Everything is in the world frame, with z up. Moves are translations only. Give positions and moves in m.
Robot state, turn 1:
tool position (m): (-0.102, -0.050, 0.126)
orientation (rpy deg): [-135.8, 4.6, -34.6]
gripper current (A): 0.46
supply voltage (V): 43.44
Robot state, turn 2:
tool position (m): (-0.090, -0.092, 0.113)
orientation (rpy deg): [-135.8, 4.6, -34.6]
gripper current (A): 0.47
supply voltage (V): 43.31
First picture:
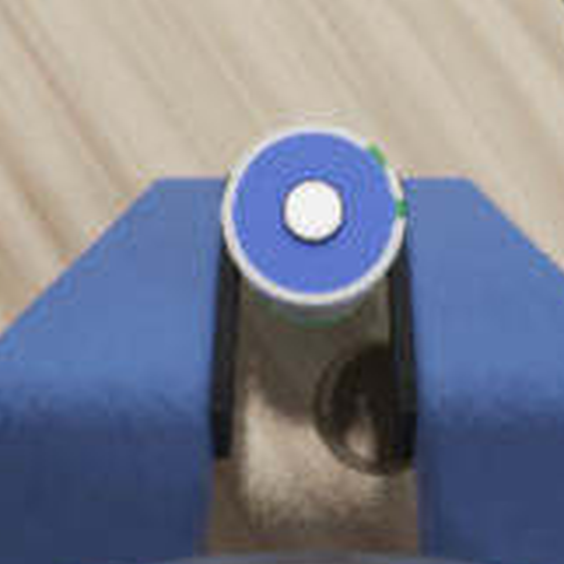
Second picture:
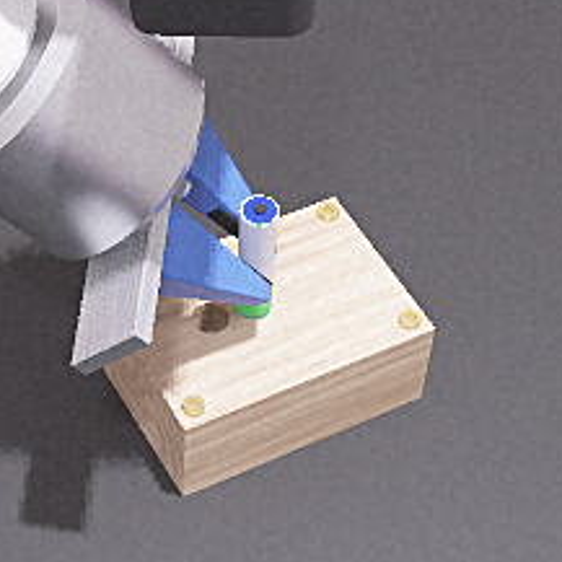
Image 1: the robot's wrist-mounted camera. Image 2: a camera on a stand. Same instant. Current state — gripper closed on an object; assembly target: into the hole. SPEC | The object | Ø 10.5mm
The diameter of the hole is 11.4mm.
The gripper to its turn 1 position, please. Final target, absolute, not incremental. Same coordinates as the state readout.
(-0.102, -0.050, 0.126)
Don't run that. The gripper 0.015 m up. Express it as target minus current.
(0.000, 0.000, 0.015)
